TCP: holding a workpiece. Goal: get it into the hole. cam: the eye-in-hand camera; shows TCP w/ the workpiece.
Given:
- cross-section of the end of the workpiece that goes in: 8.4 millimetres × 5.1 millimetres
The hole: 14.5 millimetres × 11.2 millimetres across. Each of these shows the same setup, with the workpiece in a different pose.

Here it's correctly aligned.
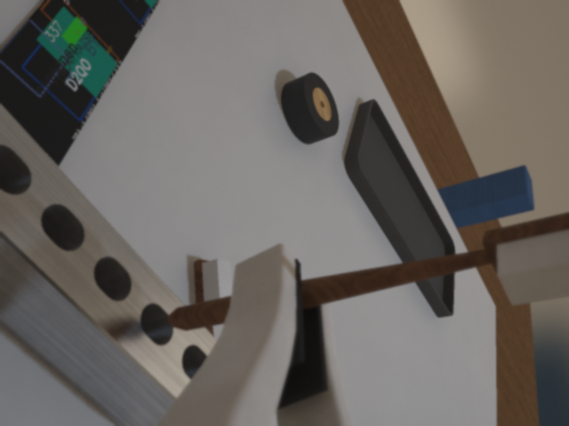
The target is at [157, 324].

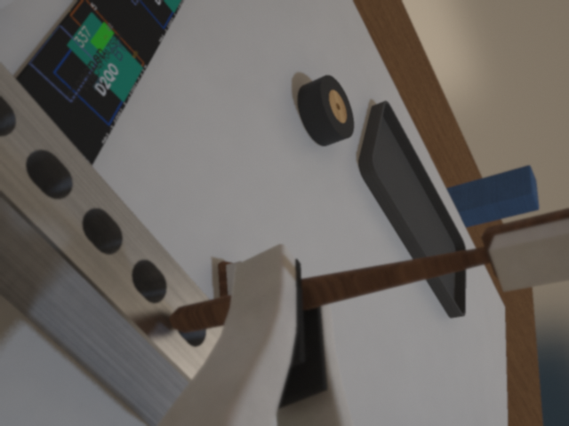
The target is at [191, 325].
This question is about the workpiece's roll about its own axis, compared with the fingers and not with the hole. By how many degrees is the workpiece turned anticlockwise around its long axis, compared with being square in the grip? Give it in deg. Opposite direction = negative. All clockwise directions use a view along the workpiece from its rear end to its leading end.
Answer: -24
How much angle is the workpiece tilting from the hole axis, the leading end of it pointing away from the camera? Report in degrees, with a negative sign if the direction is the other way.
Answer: 0
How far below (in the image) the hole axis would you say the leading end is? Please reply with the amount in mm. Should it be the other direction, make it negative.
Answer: -2.3
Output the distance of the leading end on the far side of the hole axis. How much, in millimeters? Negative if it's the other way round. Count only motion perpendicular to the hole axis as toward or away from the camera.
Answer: -7.4
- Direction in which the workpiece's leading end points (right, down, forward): [-0.81, 0.25, 0.52]

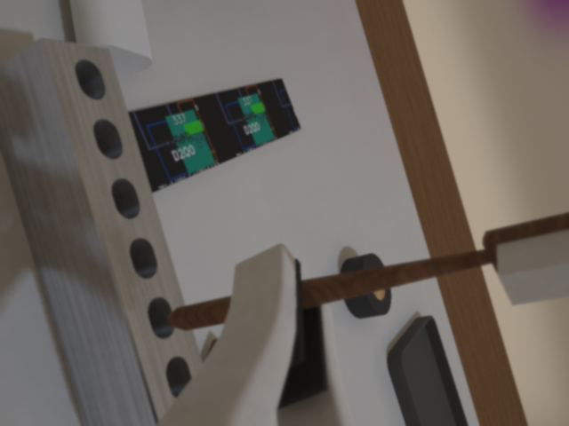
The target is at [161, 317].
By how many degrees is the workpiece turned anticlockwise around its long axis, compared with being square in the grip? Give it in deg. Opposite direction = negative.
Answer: 0
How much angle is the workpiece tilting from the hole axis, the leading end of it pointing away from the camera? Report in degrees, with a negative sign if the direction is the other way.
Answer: 0
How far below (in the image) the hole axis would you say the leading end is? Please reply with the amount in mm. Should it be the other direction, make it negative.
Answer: +1.8
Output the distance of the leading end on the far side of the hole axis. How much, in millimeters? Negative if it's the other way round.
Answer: -11.6
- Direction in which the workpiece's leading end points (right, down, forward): [-0.82, 0.25, 0.52]

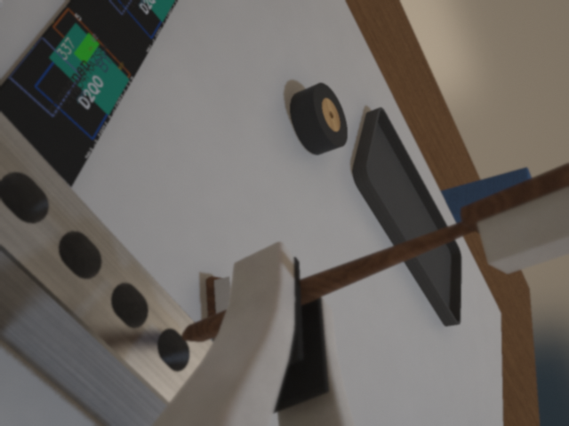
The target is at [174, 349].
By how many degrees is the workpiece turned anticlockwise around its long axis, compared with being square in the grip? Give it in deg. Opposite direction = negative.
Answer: +28
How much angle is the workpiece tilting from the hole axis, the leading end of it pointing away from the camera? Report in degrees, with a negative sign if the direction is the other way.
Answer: +7
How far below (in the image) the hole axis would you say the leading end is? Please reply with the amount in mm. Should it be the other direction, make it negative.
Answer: -3.3
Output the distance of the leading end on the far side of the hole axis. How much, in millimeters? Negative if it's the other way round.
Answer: +3.4
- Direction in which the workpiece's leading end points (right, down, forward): [-0.72, 0.37, 0.58]
